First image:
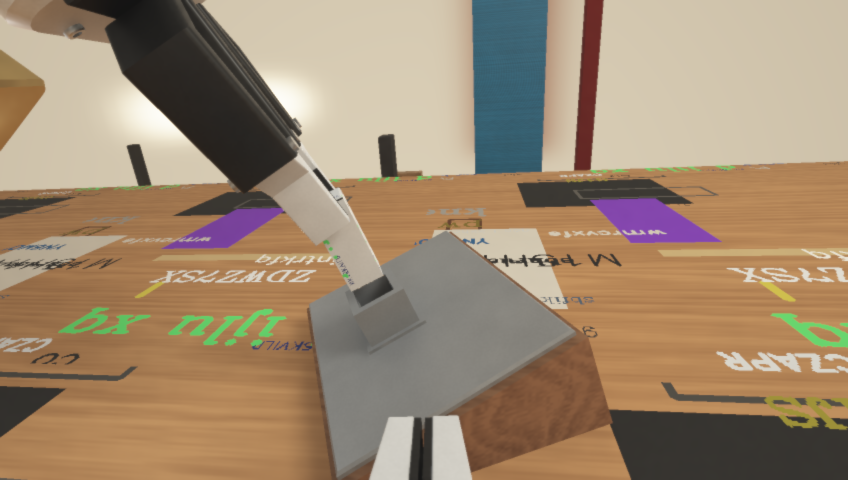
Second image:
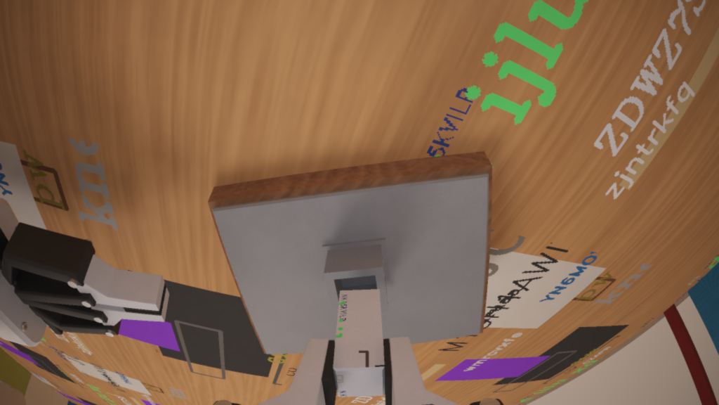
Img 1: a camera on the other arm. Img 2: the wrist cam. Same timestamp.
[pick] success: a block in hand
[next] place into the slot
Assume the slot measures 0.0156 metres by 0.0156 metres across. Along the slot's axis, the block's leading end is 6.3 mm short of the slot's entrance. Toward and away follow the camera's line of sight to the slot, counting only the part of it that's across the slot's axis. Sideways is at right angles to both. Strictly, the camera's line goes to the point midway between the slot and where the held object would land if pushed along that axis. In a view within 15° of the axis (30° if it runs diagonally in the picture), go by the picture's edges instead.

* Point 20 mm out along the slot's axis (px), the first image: (351, 251)
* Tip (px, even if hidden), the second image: (360, 303)
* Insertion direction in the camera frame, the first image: [0.37, 0.83, 0.42]
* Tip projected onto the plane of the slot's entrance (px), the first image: (372, 289)
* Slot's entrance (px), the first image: (372, 290)
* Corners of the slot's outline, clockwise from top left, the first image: (352, 291), (385, 274), (394, 289), (359, 308)
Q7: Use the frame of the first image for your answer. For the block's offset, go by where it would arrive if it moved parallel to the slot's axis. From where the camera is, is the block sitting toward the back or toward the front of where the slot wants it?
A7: back
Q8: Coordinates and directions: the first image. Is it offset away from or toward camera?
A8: Away
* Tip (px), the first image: (365, 277)
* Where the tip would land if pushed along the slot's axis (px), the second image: (360, 293)
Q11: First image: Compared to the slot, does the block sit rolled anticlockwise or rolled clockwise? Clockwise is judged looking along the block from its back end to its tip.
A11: Clockwise
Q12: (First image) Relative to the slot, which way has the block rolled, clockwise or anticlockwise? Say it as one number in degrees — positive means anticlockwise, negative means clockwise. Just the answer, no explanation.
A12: -4.7
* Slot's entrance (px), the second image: (357, 293)
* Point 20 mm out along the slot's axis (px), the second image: (356, 329)
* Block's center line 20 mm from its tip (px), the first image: (344, 236)
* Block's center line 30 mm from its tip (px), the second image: (360, 365)
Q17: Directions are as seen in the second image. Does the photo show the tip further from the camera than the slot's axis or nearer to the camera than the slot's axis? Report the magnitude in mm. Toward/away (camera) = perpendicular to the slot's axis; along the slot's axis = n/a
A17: 0 mm
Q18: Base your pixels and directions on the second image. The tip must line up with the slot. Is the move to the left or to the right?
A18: Left
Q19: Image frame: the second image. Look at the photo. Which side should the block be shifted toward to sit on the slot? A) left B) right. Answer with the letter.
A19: A
